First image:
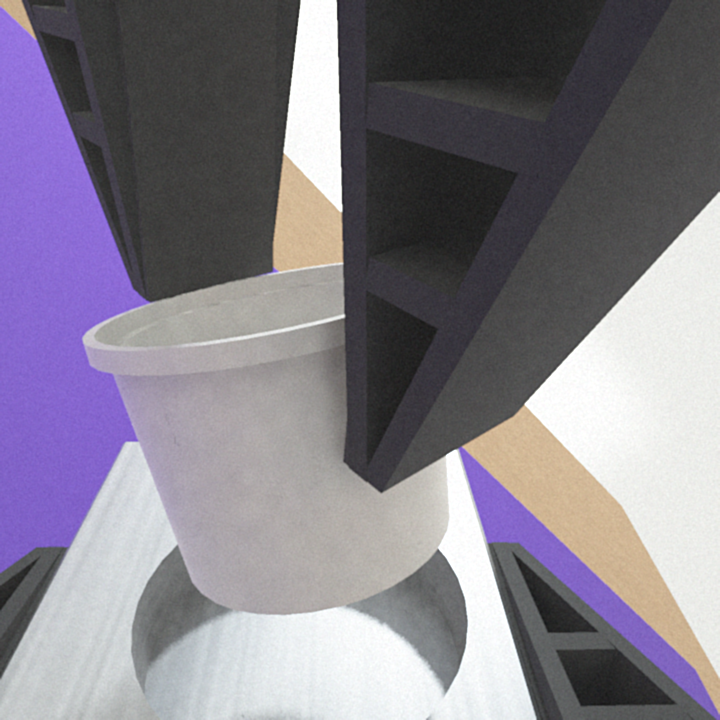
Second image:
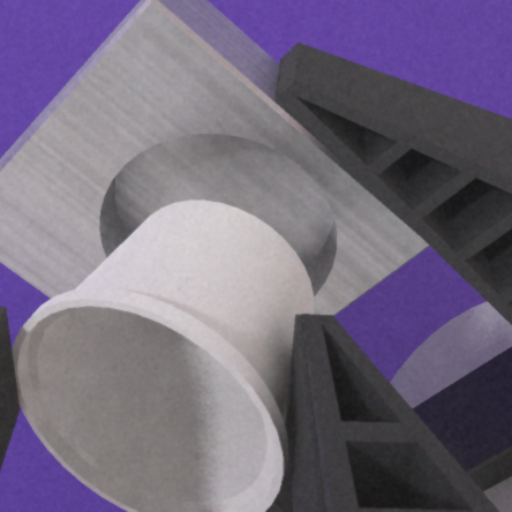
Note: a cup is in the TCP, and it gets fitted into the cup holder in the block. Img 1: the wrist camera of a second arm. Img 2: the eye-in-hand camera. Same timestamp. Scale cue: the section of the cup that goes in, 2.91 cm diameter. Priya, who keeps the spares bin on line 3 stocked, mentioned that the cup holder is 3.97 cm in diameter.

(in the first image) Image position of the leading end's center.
(318, 524)
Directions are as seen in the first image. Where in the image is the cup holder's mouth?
(302, 600)
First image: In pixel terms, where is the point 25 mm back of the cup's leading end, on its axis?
(273, 306)
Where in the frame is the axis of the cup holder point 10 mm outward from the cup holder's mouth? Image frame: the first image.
(300, 538)
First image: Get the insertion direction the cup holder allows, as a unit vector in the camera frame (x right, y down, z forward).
[-0.01, 0.89, 0.46]
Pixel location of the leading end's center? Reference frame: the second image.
(219, 284)
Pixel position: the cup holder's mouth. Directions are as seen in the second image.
(216, 239)
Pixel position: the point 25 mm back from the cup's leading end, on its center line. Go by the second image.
(143, 414)
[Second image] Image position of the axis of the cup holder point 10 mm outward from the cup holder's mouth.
(209, 278)
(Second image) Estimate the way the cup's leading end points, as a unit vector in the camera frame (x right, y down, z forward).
[0.35, -0.40, 0.84]
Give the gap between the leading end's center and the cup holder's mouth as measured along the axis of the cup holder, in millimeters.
12.5 mm
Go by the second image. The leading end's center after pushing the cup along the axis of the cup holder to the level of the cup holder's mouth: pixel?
(227, 233)
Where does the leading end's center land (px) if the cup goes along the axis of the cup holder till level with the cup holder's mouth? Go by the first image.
(320, 604)
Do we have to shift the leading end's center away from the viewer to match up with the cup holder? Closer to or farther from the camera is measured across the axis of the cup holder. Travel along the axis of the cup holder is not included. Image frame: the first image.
yes
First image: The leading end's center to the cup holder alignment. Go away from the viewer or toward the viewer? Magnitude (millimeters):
away, 0.7 mm
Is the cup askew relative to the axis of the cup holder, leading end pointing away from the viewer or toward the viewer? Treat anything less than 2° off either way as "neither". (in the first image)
toward
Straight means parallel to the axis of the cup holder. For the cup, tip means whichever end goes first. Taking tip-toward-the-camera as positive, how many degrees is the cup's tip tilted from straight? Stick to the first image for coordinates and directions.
11.7 degrees
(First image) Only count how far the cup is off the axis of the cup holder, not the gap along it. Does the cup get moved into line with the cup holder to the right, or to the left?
left
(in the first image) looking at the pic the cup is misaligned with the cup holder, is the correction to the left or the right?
to the left
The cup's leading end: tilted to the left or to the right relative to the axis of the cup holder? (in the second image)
right
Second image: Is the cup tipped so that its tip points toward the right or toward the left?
Its tip points toward the right.
